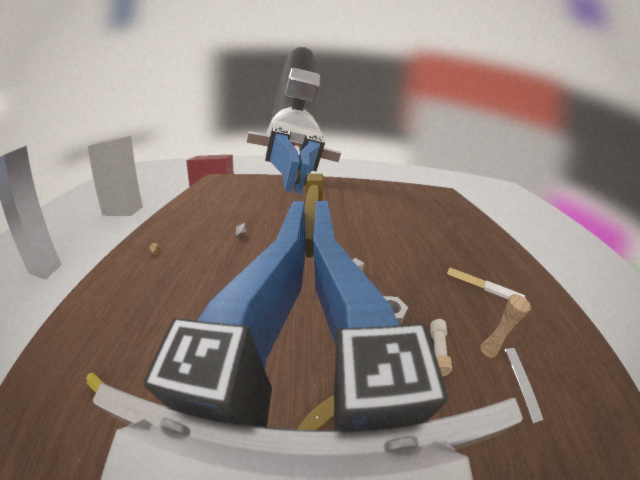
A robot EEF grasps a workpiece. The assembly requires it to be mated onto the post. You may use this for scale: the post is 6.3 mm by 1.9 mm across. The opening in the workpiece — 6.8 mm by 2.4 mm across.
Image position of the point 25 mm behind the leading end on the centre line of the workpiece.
[313, 199]
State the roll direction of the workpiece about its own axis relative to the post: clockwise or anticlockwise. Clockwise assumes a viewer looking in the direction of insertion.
Anticlockwise
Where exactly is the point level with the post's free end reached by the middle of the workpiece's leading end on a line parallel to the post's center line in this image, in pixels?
[315, 182]
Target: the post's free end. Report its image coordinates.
[298, 179]
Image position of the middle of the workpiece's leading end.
[315, 183]
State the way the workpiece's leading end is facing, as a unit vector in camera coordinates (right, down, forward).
[0.01, -0.53, 0.85]
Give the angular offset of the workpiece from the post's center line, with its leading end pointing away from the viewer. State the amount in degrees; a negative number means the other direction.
4
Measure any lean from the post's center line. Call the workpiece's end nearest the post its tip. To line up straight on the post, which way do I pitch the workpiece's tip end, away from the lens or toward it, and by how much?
Toward the lens, 4°
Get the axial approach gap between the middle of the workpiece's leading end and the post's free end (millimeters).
1.0
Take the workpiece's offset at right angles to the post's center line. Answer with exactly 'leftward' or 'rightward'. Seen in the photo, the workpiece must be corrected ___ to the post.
leftward
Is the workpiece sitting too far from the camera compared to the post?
Yes
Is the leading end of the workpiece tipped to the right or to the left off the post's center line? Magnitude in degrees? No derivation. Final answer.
7° right
